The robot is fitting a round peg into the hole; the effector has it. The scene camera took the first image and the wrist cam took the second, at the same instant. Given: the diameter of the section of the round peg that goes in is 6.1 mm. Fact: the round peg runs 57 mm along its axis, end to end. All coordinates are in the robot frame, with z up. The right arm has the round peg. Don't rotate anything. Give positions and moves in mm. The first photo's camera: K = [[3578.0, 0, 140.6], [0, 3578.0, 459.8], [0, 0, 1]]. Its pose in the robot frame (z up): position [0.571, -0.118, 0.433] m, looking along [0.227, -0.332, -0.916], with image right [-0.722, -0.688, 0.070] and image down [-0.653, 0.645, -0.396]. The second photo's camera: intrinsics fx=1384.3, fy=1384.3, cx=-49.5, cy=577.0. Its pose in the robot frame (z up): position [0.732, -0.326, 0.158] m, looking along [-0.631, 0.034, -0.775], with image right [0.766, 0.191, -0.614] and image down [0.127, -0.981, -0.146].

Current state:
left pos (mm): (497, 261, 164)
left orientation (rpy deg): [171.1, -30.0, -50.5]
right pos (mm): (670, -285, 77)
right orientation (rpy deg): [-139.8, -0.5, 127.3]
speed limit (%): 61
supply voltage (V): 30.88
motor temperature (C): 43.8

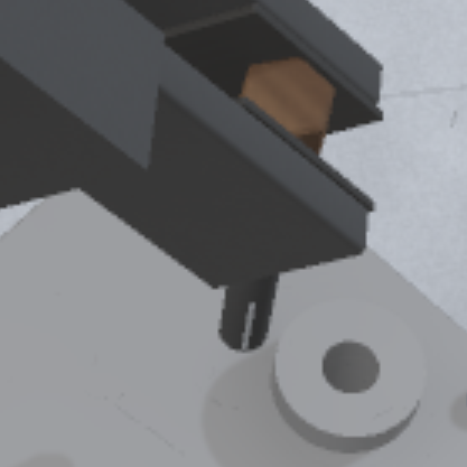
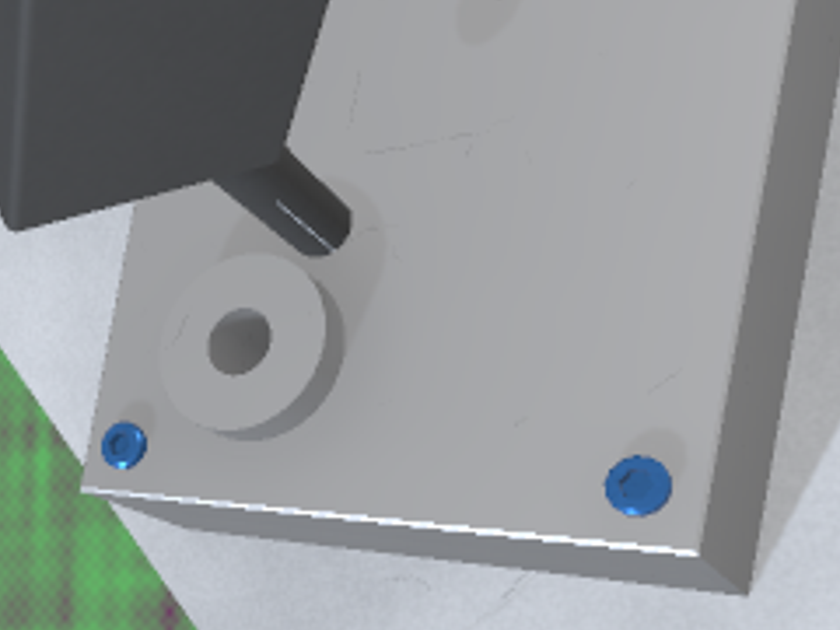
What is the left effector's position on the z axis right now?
164 mm
